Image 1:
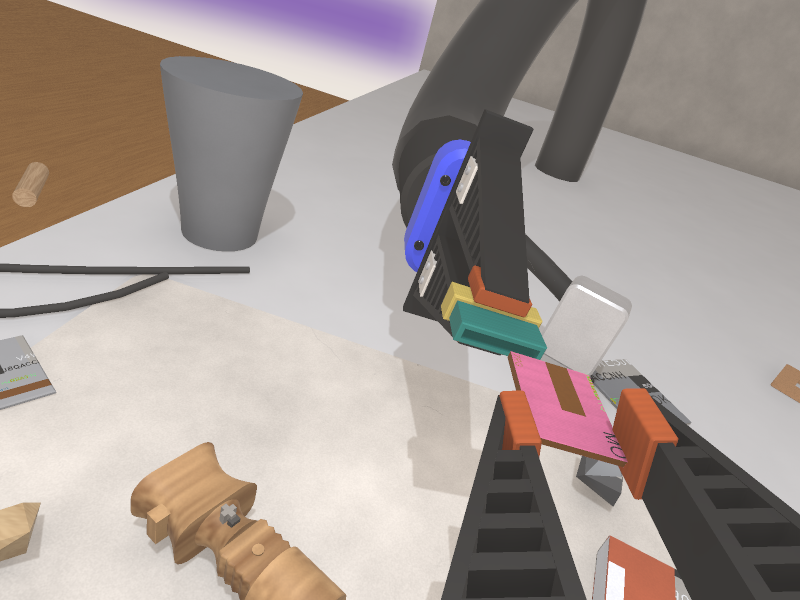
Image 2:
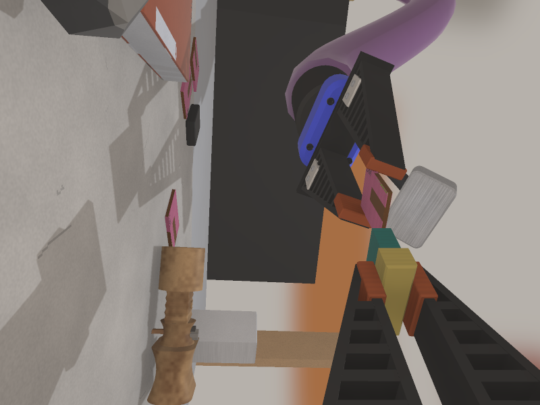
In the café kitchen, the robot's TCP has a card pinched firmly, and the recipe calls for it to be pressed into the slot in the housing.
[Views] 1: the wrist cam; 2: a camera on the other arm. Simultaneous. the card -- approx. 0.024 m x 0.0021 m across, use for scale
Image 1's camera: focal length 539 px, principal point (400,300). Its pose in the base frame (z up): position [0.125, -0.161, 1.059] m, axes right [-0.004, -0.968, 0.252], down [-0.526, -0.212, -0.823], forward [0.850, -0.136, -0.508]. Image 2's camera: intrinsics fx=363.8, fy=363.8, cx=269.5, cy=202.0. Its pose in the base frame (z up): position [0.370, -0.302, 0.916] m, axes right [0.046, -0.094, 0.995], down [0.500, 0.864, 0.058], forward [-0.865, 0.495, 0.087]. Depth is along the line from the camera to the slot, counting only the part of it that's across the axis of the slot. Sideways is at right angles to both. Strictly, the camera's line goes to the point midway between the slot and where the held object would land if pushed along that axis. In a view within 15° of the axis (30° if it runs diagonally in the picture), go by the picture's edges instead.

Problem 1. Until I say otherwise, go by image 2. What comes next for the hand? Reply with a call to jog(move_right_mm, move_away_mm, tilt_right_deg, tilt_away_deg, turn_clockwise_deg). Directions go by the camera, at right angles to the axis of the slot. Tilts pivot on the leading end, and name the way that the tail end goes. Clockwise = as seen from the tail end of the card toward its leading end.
jog(-10.2, 3.2, 2, 0, 0)
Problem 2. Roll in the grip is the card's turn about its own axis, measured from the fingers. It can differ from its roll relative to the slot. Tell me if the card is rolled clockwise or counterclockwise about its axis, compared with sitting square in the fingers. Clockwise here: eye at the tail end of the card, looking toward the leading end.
Clockwise
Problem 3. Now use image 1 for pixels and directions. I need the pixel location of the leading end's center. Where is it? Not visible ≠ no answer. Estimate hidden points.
(548,365)
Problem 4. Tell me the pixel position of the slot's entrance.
(500,344)
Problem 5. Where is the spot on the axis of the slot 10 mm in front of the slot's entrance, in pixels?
(506,363)
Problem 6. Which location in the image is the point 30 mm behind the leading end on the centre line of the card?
(577,445)
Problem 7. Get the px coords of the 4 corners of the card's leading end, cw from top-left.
(510,350), (588,374), (585,380), (507,356)
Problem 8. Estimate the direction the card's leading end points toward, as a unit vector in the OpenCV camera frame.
[0.02, -0.50, 0.86]
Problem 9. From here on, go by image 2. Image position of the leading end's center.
(385,218)
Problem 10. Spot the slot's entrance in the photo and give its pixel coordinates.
(375,258)
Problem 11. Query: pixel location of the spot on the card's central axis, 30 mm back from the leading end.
(366,186)
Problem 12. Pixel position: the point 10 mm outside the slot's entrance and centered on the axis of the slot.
(369,243)
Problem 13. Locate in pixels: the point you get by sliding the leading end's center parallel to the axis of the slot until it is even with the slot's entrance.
(398,242)
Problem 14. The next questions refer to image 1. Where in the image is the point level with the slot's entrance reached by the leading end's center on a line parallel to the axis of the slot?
(533,332)
